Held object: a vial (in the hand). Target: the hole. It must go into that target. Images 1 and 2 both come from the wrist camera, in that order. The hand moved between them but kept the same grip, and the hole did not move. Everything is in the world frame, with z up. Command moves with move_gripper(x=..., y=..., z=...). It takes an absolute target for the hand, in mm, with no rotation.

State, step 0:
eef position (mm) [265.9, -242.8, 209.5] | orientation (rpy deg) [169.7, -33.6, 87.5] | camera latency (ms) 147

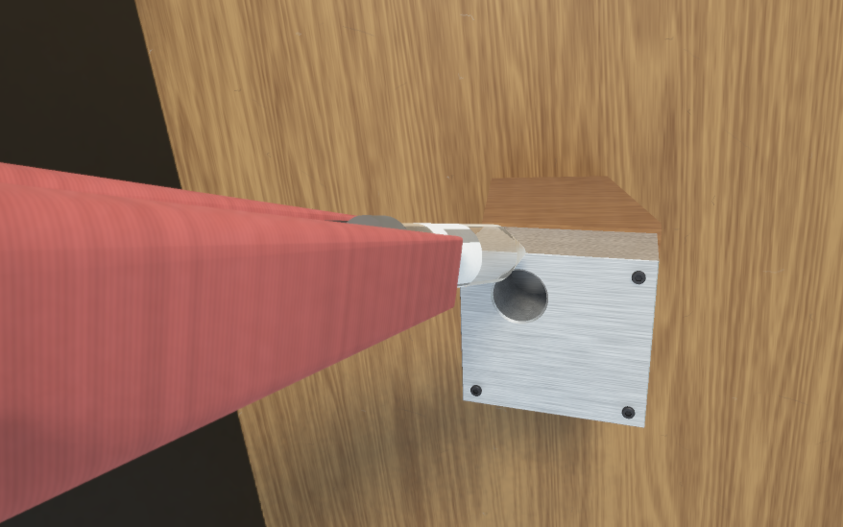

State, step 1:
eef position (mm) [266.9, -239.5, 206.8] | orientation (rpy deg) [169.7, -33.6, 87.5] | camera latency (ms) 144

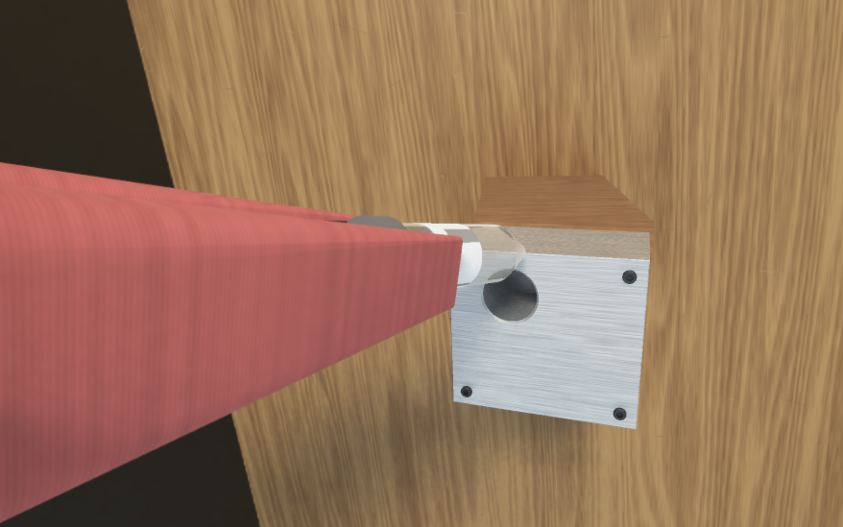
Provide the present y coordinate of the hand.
-239.5
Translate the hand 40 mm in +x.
move_gripper(x=306.9, y=-239.5, z=206.8)
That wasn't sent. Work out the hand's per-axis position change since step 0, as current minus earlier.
[1.0, 3.3, -2.7]
